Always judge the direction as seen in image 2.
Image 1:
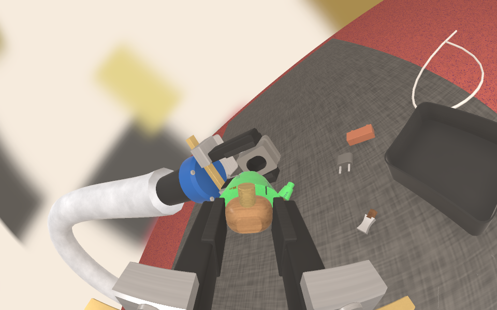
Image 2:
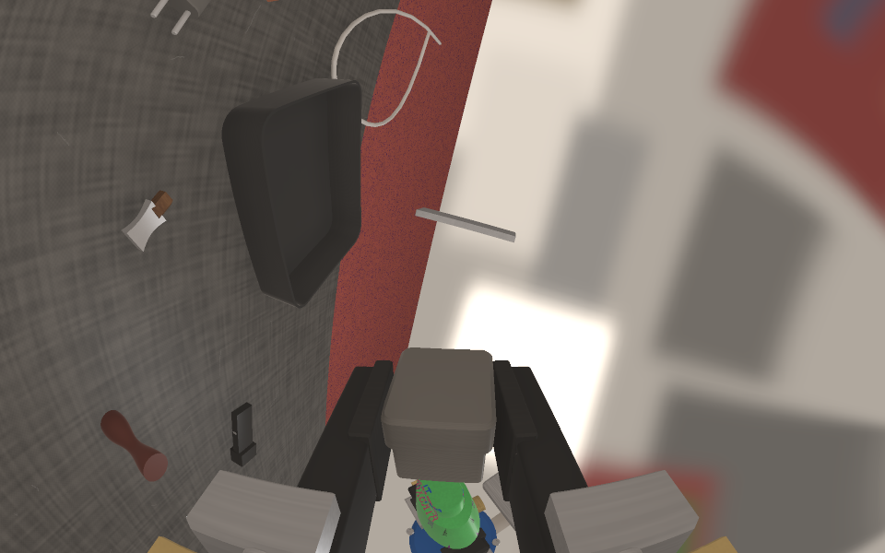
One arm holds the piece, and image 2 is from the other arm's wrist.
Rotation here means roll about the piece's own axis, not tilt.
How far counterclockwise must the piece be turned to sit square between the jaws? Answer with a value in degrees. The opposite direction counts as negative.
4

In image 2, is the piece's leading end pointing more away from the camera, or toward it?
Toward

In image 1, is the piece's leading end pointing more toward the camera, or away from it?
Away
